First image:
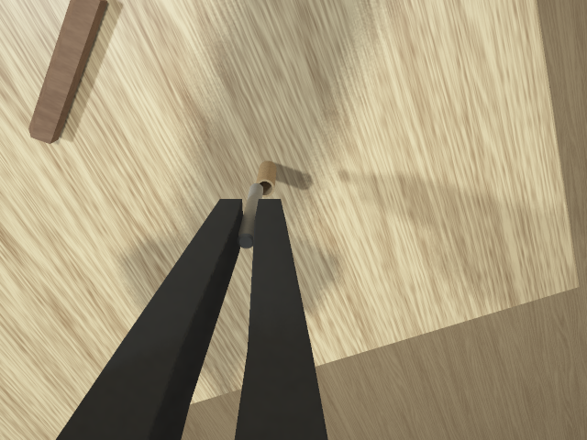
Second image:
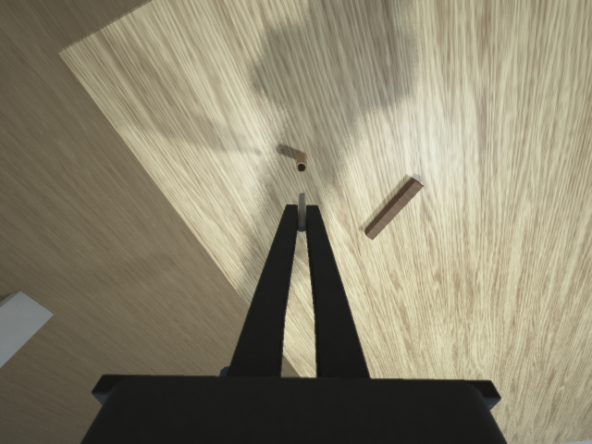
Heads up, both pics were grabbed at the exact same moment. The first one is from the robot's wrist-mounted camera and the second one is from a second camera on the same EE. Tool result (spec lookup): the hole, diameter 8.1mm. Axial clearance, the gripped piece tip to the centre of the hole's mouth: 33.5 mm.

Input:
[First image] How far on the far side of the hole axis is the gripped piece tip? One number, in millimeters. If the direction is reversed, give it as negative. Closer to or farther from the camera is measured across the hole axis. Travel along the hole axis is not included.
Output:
-12.2

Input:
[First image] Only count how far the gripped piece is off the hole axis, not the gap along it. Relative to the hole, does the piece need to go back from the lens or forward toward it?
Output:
Back from the lens, 12.2 mm.

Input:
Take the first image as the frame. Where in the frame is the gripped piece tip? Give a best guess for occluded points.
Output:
(256, 188)

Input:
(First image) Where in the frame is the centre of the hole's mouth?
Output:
(264, 188)

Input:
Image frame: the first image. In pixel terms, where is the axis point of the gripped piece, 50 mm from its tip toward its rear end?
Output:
(246, 239)

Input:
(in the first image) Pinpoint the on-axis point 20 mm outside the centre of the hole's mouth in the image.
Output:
(262, 202)

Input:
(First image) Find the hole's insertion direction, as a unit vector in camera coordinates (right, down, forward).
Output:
[0.00, -0.43, 0.90]

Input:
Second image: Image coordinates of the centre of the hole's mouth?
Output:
(301, 167)

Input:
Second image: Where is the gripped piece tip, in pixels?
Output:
(302, 195)

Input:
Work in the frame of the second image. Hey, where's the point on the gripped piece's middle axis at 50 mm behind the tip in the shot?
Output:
(301, 227)

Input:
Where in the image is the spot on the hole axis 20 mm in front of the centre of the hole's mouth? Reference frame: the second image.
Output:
(301, 175)

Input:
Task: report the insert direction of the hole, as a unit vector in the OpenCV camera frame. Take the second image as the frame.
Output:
[0.00, -0.54, 0.84]

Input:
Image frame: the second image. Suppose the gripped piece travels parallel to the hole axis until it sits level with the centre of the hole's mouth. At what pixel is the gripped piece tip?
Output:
(302, 180)

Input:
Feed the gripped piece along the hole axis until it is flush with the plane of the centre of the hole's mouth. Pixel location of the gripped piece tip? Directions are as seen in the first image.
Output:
(261, 166)

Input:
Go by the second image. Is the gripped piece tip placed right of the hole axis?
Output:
Yes

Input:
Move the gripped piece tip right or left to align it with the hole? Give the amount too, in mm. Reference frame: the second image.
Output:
Left, 1.6 mm

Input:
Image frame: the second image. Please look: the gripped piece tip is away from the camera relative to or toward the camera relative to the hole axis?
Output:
Away
